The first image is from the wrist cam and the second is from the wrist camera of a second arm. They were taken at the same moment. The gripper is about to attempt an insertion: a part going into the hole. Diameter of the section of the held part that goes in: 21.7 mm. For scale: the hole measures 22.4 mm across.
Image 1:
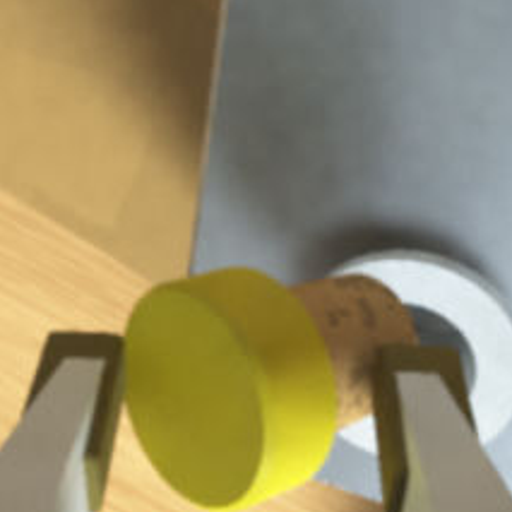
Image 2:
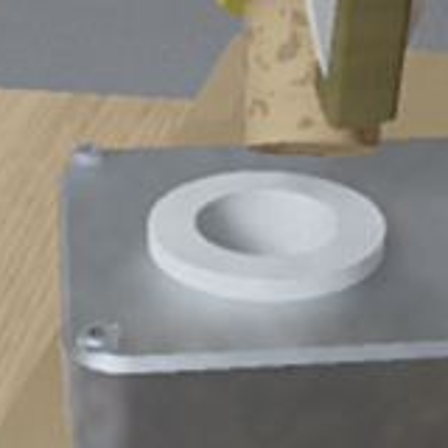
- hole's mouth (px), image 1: (402, 366)
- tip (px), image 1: (362, 341)
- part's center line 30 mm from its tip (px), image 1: (206, 394)
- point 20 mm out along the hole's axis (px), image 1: (373, 438)
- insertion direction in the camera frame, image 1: [0.38, -0.51, 0.77]
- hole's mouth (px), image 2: (266, 221)
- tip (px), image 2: (312, 149)
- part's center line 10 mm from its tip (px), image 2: (314, 82)
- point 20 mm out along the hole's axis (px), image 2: (270, 95)
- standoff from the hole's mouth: 8.9 mm
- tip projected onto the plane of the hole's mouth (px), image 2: (309, 202)
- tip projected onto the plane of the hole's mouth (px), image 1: (375, 313)
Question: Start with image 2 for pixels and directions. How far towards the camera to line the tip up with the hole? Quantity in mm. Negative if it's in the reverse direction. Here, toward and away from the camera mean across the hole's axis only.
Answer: +7.3
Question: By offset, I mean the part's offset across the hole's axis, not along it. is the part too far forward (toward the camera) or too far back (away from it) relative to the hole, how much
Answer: too far back, 7.3 mm
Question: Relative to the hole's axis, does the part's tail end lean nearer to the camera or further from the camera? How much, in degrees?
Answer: further, 30°
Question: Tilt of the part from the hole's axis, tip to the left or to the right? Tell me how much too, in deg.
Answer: right, 1°
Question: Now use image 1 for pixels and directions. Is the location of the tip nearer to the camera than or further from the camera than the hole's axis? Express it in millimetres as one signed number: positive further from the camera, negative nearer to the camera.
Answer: -6.9
